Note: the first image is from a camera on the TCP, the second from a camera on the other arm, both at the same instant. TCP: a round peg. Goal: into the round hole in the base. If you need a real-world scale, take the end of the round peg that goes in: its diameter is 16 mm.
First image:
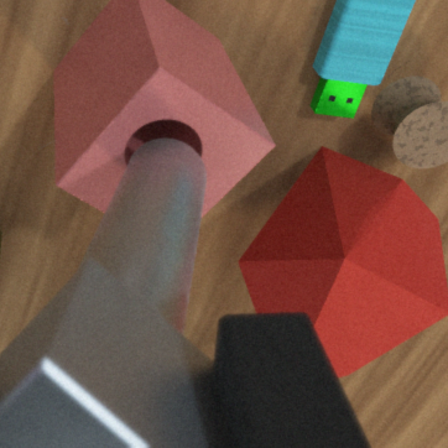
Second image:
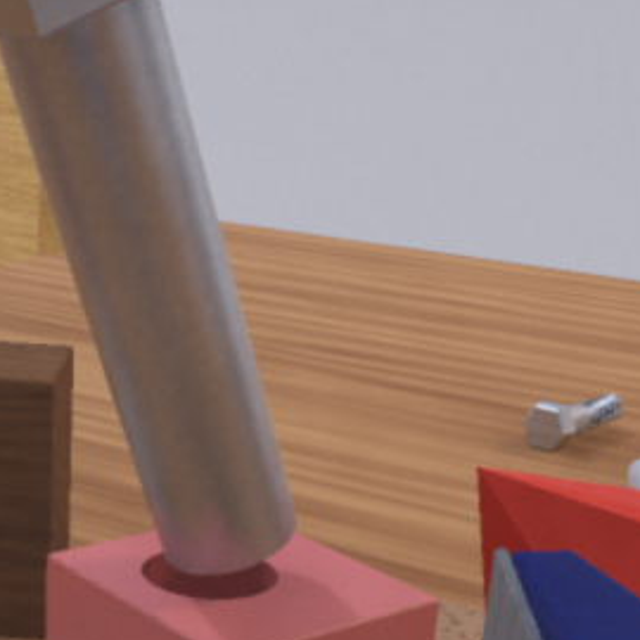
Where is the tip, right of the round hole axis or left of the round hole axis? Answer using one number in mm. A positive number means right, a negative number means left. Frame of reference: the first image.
-0.5
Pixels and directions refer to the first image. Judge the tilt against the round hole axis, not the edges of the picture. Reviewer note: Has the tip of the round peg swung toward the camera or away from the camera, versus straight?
The tip has swung 18° away from the camera.
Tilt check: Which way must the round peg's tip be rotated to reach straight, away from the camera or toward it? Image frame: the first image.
The tip must be rotated 18° toward the camera.
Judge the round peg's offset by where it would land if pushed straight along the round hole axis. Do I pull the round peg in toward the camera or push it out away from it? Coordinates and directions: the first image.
Pull it in toward the camera, 2.0 mm.
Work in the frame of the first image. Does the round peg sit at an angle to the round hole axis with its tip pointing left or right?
Right
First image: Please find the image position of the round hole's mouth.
[163, 152]
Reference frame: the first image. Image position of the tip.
[166, 176]
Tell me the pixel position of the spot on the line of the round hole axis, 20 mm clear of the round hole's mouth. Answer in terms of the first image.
[180, 216]
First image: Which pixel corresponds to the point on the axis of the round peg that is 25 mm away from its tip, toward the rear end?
[149, 231]
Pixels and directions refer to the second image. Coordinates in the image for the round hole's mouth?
[209, 572]
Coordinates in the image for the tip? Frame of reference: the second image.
[229, 534]
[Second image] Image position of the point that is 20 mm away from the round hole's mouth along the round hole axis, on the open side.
[220, 407]
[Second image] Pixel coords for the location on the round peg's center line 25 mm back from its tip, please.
[173, 343]
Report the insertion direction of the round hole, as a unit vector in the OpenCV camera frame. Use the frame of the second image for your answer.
[-0.04, 0.91, 0.40]
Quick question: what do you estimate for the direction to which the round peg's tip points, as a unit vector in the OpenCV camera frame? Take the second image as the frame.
[0.27, 0.79, 0.55]
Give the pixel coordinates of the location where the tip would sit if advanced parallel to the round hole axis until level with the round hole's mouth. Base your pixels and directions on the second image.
[226, 575]
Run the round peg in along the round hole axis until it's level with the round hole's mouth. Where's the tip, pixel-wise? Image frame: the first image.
[162, 161]
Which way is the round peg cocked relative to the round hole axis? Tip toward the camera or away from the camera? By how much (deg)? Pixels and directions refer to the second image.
Away, 13°
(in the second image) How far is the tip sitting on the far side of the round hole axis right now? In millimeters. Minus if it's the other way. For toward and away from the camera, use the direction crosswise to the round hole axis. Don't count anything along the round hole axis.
-0.5
